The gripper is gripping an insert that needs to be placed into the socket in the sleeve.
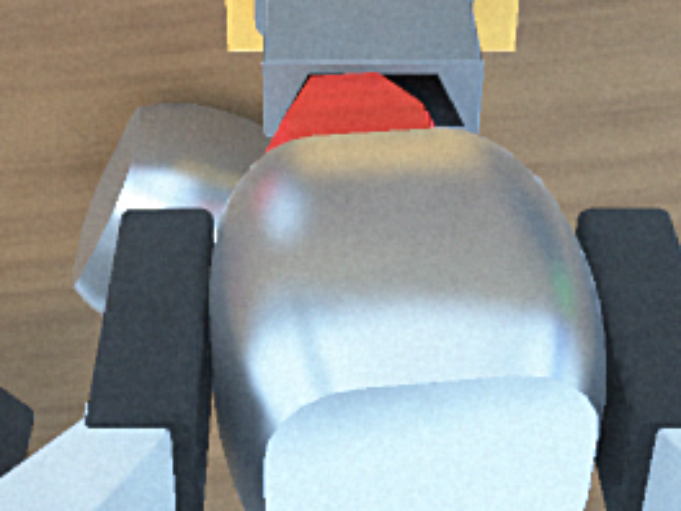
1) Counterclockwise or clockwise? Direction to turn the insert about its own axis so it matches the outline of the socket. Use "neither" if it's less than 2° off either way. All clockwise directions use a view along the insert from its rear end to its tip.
neither
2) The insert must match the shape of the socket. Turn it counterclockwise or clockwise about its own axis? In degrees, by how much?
0°
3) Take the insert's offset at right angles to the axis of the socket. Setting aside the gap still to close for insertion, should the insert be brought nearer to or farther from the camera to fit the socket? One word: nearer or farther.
farther
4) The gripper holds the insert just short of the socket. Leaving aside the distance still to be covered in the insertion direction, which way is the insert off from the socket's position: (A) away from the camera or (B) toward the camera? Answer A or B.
B
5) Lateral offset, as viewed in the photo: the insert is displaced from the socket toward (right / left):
Left
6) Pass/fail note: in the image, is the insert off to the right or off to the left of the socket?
Off to the left
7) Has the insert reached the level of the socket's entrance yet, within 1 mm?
Yes
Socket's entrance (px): (372, 100)
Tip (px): (343, 87)
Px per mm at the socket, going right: 7.7
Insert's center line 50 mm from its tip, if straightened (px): (357, 396)
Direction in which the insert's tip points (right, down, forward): [-0.10, -0.49, 0.86]
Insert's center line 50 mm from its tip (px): (411, 394)
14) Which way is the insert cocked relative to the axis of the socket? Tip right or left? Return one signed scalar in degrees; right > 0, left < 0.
-6
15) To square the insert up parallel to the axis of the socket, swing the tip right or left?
Right
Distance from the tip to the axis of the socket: 4.6 mm
